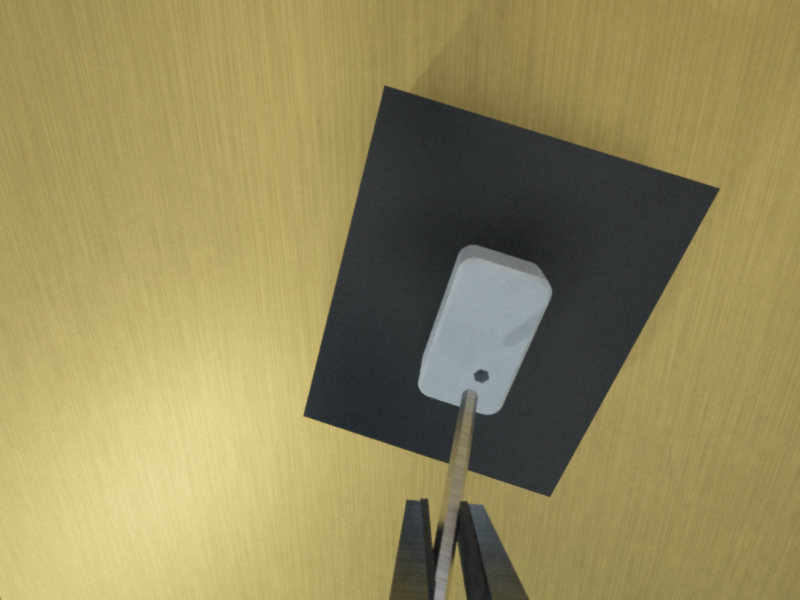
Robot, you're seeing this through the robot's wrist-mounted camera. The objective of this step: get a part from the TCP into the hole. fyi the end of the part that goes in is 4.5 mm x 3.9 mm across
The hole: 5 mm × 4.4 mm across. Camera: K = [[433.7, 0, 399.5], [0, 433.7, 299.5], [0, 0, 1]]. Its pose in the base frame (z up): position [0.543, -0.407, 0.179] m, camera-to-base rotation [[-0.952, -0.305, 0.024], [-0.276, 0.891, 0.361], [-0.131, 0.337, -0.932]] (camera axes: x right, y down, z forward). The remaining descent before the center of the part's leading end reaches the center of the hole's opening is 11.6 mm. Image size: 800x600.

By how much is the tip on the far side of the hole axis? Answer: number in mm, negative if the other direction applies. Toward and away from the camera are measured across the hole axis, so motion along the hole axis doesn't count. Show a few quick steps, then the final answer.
Tip at (470, 393), hole at (481, 376)
Gap along the axis ≈ 11.6 mm
Pushed straight in, it lands at (469, 373)
Its miss has a component of 3.1 px to the near side
Scale that way ≈ 2.89 px/mm
Offset = 3.1 / 2.89 = 1.1 mm
Answer: -1.1
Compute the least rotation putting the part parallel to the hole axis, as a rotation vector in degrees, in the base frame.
[16, -3, 0]
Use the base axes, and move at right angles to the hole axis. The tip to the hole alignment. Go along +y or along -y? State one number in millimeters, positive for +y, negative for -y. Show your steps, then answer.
Move right ≈ 3.5 mm, along [-0.92, -0.39, 0.00]
Move to the far side ≈ 1.1 mm, along [-0.39, 0.92, 0.00]
y: 3.5 × -0.39 + 1.1 × 0.92 = -0.4 mm
Answer: -0.4
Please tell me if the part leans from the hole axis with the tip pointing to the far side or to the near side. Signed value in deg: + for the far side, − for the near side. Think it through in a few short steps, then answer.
If it were straight, the part would be seen about 32° from end-on
It's seen about 46° from end-on
Its rear end leans 46 - 32 = 14° to the far side, so its tip points to the near side
Answer: -14
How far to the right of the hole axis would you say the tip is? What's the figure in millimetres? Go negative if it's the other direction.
-3.5
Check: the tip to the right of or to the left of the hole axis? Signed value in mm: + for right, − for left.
-3.5
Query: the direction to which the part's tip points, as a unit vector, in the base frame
[-0.05, -0.27, -0.96]
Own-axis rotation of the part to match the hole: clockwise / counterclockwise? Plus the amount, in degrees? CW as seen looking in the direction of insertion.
2° clockwise
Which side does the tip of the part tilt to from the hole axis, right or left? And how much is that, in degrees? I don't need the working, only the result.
9° right
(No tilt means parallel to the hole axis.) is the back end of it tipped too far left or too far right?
left
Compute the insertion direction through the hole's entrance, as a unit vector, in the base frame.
[0.00, 0.00, -1.00]
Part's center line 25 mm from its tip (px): (457, 470)
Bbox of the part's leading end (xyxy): [462, 388, 477, 399]
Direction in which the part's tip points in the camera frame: [0.25, -0.55, 0.80]
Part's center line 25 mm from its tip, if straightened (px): (472, 453)
